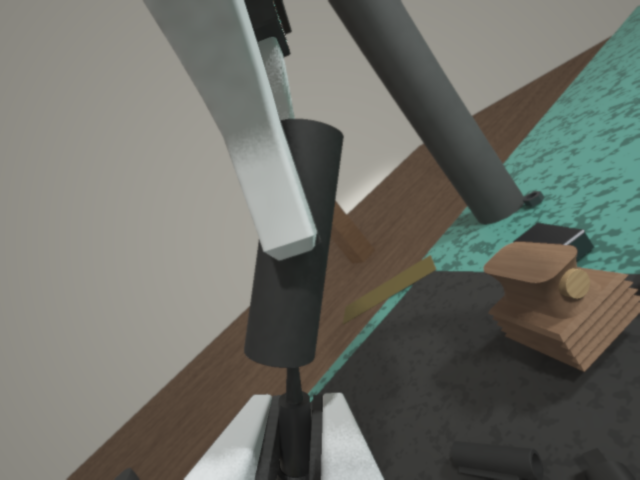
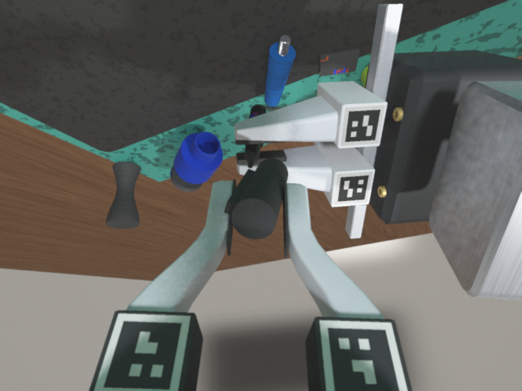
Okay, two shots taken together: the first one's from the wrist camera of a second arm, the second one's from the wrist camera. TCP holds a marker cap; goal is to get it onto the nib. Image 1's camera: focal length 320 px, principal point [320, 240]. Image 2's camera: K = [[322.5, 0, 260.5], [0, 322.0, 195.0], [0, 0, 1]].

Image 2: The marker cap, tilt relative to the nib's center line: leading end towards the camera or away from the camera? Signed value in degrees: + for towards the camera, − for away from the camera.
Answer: -9
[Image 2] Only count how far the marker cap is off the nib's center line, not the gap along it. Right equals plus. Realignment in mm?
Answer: -9 mm
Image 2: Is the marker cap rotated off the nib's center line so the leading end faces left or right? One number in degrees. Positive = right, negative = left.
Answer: 8
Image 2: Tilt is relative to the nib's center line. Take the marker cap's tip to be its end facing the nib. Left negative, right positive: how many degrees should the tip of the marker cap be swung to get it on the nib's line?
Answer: -8°
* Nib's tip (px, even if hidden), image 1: [292, 355]
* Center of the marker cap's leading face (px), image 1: [279, 354]
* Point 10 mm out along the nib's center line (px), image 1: [290, 306]
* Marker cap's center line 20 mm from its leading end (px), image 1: [294, 240]
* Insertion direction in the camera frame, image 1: [0.04, 0.99, 0.10]
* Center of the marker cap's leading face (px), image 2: [272, 173]
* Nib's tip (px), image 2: [250, 166]
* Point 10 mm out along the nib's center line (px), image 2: [248, 178]
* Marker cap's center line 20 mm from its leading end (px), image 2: [264, 193]
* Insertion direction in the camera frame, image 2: [0.04, -0.53, 0.85]
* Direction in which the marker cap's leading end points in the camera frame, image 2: [0.16, -0.38, 0.91]
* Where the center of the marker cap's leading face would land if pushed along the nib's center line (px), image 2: [272, 168]
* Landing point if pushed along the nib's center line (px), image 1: [280, 377]
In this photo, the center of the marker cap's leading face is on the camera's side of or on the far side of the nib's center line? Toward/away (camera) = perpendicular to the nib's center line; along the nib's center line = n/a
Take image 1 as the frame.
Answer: Camera's side
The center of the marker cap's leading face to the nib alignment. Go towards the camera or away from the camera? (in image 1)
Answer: Away
